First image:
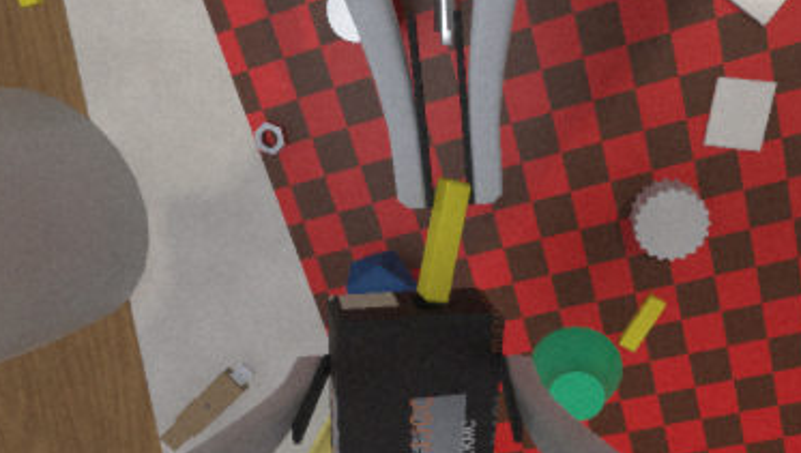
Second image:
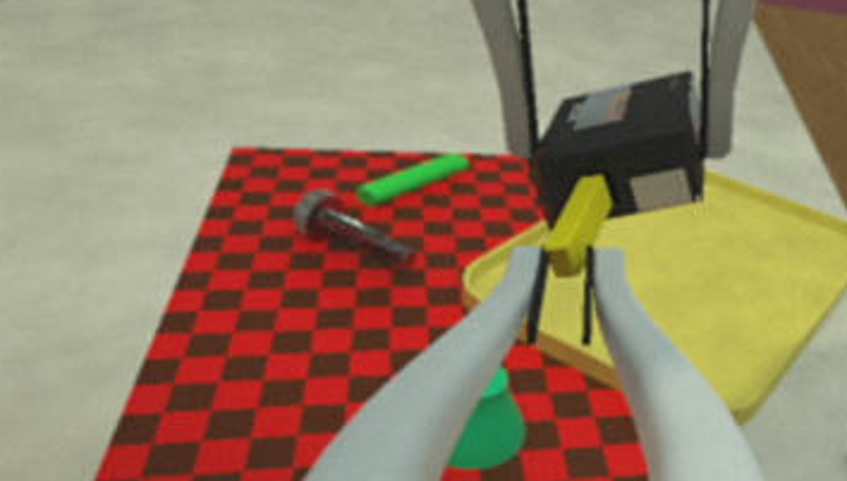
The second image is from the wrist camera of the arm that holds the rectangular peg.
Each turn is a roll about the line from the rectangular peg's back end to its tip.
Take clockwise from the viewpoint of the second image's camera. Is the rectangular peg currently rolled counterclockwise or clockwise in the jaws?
Counterclockwise
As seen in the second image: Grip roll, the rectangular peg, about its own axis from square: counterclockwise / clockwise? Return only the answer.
Counterclockwise
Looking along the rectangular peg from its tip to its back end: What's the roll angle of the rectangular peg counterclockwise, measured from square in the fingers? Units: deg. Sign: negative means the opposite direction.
-18.6
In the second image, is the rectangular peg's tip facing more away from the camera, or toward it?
Away
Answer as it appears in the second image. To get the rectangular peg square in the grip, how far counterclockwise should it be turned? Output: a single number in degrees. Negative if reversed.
-18.6
